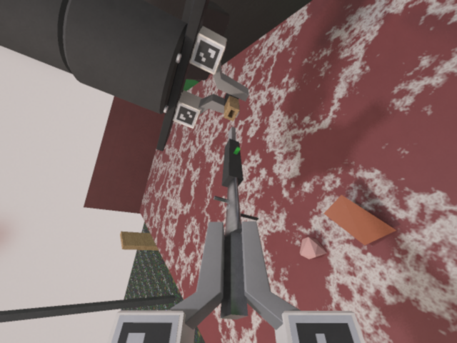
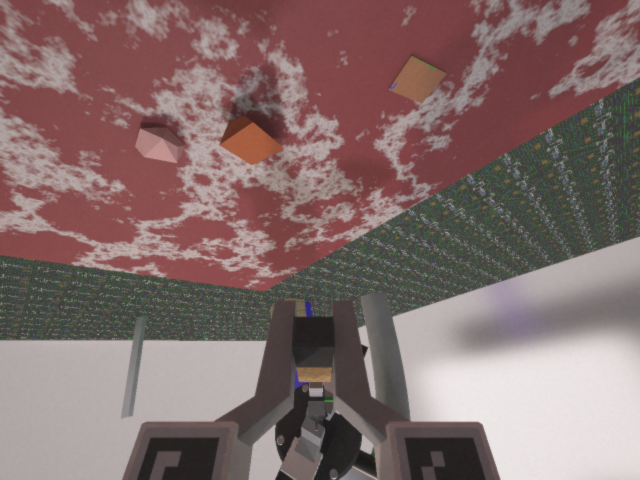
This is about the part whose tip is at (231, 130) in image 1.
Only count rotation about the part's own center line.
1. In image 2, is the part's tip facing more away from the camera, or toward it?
toward
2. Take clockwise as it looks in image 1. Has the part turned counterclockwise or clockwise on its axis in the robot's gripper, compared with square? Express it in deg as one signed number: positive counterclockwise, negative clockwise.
-27
